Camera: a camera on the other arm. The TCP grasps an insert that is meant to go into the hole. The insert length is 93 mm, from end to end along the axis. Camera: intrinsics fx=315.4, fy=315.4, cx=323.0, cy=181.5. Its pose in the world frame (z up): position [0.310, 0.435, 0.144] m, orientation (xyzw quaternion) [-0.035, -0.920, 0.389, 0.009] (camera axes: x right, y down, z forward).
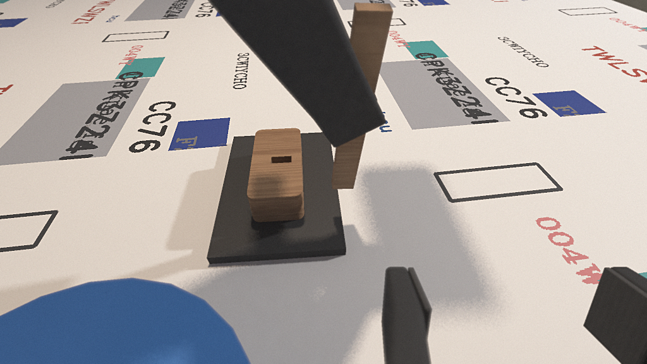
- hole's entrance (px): (281, 159)
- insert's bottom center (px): (342, 185)
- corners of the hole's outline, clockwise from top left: (271, 156), (291, 155), (291, 162), (270, 163)
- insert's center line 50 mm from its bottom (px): (355, 112)
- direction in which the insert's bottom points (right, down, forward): [-0.06, 0.62, 0.78]
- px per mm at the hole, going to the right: 1.7
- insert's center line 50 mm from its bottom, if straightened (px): (346, 103)
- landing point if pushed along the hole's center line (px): (342, 187)

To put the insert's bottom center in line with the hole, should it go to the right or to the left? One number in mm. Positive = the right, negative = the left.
-34.3

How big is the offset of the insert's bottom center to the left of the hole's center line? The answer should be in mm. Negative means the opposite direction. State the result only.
-34.3

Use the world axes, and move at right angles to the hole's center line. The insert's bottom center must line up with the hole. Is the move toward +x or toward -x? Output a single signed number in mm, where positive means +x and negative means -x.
34.2

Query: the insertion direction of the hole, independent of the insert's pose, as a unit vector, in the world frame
[0.00, 0.00, -1.00]

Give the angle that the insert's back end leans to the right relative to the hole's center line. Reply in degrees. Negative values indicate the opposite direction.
4

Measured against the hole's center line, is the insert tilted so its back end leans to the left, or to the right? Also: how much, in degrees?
right, 4°

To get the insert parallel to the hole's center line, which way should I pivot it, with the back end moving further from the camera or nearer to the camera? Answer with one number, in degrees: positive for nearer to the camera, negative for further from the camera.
-8

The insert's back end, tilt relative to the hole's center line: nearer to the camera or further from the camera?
nearer

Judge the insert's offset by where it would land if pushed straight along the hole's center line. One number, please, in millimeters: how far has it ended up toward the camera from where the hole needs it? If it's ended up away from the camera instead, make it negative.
+26.6 mm

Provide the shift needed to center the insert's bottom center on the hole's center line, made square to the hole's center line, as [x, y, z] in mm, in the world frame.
[34.2, -26.7, 0.0]

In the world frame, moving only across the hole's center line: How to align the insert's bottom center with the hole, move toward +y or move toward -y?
-y
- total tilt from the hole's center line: 9°
